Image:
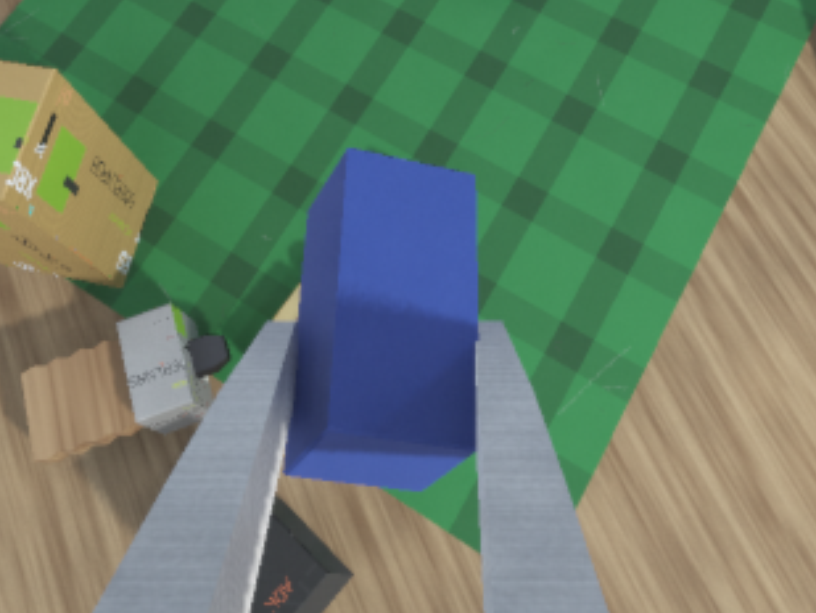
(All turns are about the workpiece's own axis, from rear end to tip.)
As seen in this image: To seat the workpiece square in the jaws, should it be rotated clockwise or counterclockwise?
counterclockwise

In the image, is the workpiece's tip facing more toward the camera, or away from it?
away
